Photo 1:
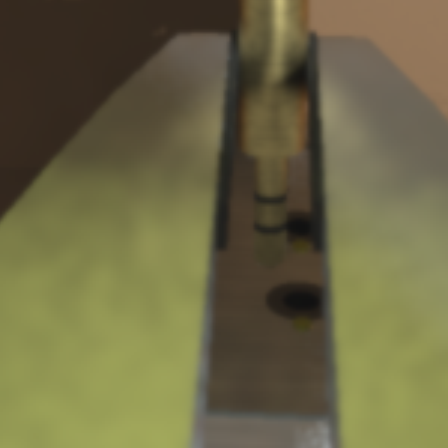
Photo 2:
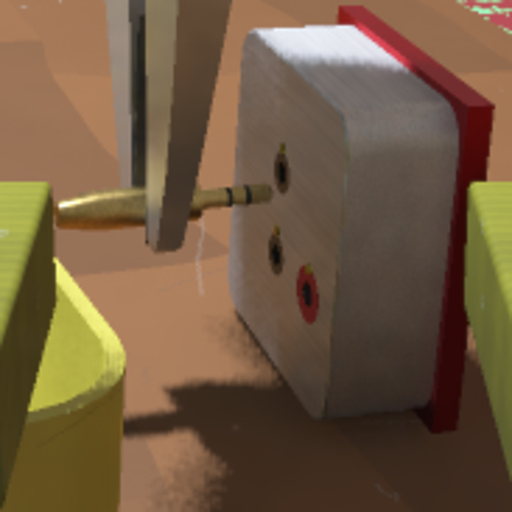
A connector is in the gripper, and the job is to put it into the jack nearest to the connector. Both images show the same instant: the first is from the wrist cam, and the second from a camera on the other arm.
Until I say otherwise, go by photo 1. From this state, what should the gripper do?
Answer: Tilt the connector's tail end 2° right, pivoting on its tip. Shift the connector 3.7 mm right and 1.9 mm towards the camera. Then guide it straight in.
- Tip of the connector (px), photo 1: (269, 261)
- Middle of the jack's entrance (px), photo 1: (301, 301)
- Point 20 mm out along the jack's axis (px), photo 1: (313, 132)
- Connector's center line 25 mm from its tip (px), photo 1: (273, 45)
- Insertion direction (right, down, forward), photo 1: [-0.06, 0.92, 0.39]
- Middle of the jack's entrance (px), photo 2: (282, 172)
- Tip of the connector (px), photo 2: (270, 192)
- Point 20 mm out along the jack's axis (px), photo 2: (176, 181)
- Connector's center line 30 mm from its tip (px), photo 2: (108, 209)
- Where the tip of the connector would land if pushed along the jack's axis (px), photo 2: (288, 191)
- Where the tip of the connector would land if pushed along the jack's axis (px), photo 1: (267, 289)
